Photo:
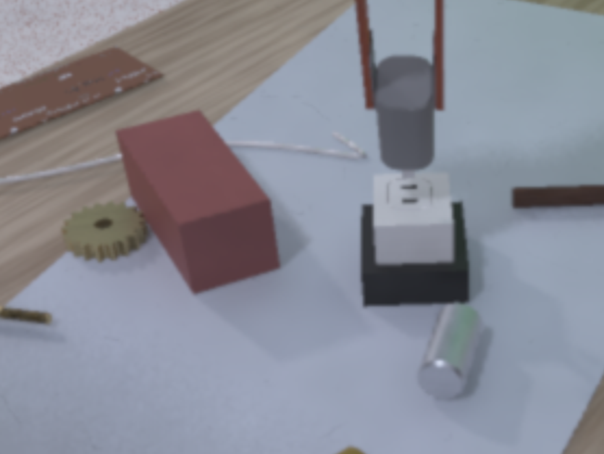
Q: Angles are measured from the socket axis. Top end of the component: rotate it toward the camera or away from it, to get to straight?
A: Away
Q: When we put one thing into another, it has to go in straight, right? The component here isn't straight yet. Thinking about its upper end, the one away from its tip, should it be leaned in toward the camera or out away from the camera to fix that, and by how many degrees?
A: Out away from the camera, 22 degrees.
